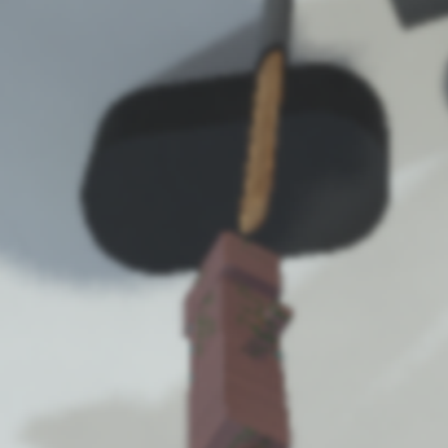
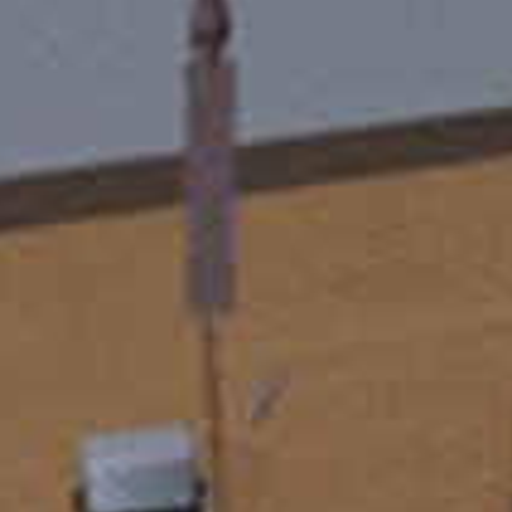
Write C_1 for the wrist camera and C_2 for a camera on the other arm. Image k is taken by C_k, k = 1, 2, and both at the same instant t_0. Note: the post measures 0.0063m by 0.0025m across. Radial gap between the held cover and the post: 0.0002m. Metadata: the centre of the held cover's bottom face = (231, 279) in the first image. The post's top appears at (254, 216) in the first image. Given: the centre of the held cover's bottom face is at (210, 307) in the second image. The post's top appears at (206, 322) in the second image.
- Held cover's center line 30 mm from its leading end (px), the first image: (236, 401)
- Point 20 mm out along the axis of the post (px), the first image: (245, 292)
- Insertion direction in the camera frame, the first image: [0.00, -0.62, 0.78]
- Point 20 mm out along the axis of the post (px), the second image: (199, 218)
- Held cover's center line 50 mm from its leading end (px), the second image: (210, 19)
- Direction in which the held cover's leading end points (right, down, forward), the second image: [0.01, 0.92, 0.40]
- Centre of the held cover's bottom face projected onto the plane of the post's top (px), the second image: (212, 334)
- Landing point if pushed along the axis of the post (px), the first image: (233, 260)
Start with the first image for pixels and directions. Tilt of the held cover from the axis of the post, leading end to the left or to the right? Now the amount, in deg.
Left, 4.8°
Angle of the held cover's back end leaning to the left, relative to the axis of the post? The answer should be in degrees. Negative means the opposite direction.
-4.8
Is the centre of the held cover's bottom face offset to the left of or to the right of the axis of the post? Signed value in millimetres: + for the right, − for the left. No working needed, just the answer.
-2.1
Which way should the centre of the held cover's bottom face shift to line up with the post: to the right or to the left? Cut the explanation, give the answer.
Right
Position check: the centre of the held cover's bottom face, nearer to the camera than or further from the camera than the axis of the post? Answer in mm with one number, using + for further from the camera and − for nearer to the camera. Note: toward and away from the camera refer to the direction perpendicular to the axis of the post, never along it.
7.3
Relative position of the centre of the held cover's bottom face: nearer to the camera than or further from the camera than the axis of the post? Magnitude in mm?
Further, 7.3 mm
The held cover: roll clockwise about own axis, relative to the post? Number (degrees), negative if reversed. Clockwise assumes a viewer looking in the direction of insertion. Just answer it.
3.9
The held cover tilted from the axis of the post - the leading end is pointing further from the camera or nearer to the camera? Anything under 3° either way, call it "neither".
neither
